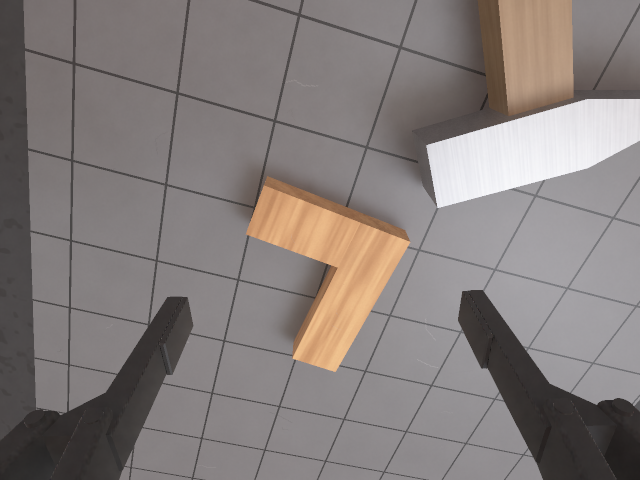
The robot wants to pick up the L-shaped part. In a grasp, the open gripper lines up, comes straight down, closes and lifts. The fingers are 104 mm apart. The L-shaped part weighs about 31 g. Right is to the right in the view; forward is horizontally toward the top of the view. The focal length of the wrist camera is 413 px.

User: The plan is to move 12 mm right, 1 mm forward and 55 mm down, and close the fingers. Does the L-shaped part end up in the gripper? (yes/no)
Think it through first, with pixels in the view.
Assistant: Open fingertips: (245, 243) and (451, 239)
Their height above the table: 8 mm
Way in: clear.
The fingers overlap it by 6 mm from their tips.
Width at the pads: 68 mm
Once gripped, the pads press on it about 20° from head-on.
Weight: about 31 g
Center of mass: (332, 272), 20 mm horizontally from the middle of where it's gripped
The pads can hold that.
Answer: yes
